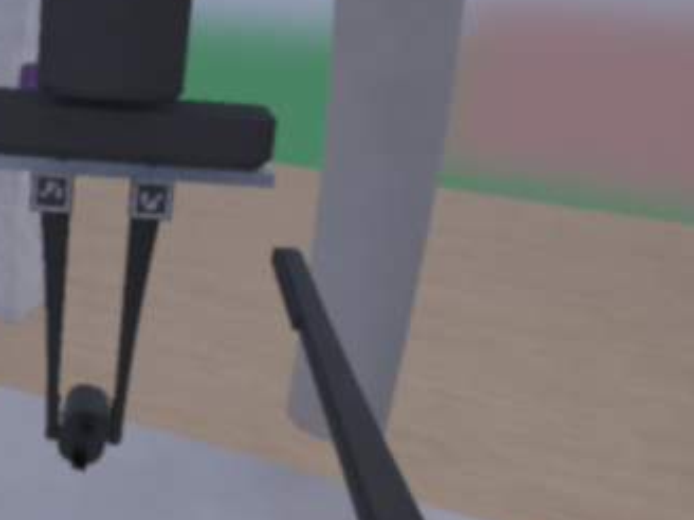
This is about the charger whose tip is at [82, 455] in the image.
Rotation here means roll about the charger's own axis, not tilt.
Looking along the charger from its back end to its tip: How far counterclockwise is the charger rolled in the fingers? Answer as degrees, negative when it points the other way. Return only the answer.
11

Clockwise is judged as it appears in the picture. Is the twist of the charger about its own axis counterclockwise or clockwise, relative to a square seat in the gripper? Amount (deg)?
11 deg clockwise

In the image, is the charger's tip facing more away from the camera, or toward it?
Toward
